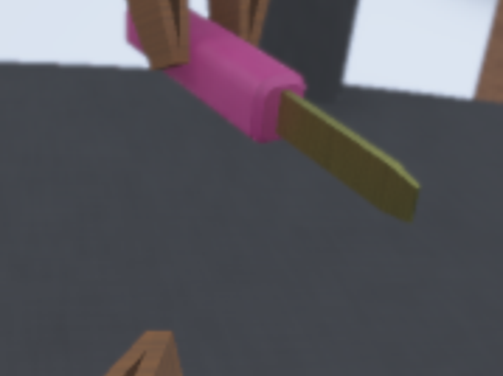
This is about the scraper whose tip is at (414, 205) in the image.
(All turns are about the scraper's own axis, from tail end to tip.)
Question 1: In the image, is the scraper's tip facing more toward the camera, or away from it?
Toward
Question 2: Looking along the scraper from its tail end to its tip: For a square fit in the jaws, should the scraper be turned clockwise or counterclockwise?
Counterclockwise
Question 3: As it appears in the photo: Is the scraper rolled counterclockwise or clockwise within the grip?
Counterclockwise
